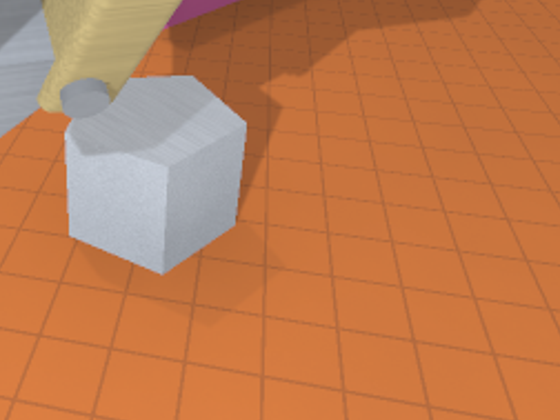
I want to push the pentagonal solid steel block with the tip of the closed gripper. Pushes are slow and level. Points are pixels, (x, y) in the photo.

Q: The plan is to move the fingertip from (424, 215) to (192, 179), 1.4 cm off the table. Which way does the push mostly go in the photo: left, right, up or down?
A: left

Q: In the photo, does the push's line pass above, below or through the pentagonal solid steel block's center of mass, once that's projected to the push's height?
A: Through it

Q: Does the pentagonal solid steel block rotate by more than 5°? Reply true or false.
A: false
